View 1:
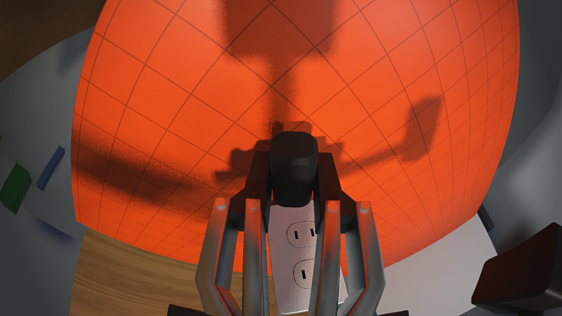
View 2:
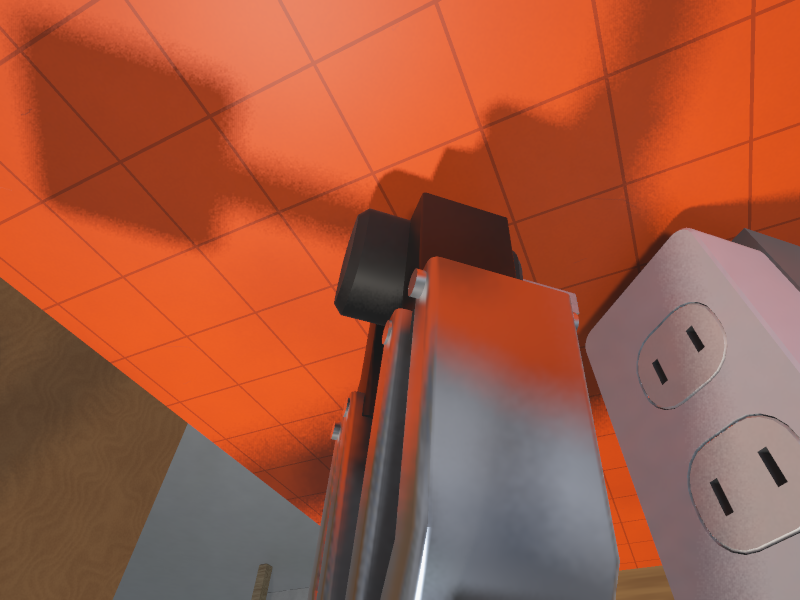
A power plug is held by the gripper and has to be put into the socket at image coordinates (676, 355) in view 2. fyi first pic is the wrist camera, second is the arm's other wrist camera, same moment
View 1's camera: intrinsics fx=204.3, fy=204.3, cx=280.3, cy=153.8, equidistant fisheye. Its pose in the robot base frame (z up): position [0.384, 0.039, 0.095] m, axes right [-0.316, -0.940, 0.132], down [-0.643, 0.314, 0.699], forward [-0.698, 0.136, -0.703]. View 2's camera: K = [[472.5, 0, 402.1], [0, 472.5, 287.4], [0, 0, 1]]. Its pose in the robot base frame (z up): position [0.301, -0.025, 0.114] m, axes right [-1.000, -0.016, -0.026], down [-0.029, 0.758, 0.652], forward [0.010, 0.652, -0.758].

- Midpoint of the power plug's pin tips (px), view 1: x=291, y=206
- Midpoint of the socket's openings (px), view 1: x=304, y=233
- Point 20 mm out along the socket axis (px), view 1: x=306, y=222
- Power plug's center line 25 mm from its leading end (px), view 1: x=292, y=185
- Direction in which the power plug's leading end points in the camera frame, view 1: [0.02, 0.71, 0.71]
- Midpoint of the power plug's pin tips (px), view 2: x=563, y=318
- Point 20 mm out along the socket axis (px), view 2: x=604, y=336
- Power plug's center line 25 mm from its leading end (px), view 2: x=476, y=295
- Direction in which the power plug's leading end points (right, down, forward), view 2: [0.95, 0.25, 0.19]
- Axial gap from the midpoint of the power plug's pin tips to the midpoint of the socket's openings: 22.8 mm
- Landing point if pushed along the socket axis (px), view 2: x=636, y=338
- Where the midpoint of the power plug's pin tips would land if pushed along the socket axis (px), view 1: x=291, y=220
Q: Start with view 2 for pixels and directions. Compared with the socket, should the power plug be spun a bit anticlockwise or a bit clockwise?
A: anticlockwise
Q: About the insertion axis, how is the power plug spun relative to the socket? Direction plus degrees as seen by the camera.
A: CW 10°
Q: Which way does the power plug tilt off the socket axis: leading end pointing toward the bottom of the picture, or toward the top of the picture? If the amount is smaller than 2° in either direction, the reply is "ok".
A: ok
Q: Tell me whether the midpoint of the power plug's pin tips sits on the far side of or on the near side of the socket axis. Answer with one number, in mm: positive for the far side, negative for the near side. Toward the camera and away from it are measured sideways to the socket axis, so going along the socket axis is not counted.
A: 15.3
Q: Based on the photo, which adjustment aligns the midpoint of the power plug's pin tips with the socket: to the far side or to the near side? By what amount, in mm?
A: 15.3 mm to the near side
